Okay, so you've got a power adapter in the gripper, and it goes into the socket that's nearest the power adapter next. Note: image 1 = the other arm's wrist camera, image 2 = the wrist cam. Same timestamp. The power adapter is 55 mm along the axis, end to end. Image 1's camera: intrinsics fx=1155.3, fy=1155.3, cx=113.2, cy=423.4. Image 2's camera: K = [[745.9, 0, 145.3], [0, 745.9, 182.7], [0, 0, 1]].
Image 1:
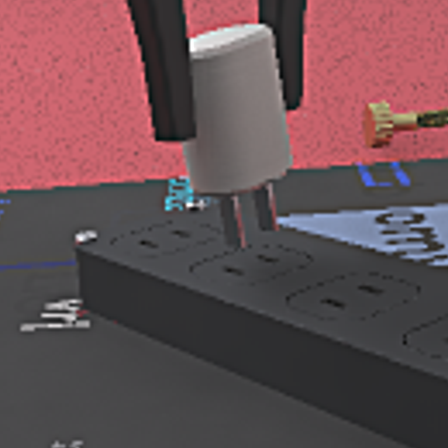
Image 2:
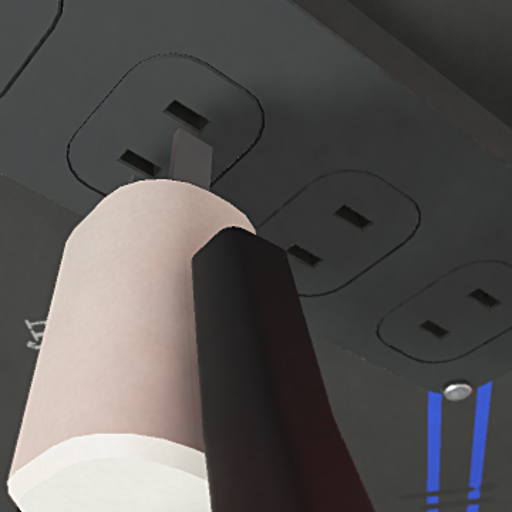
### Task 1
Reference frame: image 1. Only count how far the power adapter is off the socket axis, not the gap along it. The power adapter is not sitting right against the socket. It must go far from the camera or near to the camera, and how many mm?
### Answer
Near to the camera, by 1.3 mm.
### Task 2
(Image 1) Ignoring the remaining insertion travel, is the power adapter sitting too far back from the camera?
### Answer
Yes.
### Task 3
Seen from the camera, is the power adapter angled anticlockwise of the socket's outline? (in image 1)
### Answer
Yes
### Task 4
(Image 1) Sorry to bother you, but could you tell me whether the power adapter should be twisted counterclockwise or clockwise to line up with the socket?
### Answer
Clockwise
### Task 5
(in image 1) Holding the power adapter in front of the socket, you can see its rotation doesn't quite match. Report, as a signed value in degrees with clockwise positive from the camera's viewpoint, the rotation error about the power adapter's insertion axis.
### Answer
-2.8 degrees
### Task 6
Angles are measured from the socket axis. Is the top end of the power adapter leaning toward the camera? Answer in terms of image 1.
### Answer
Yes
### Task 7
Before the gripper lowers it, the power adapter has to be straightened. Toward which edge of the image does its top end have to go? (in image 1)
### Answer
Right
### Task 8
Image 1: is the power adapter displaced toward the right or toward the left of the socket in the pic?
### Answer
toward the right
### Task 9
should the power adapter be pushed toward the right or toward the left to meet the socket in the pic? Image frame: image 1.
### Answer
toward the left
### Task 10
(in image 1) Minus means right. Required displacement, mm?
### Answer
1.0 mm
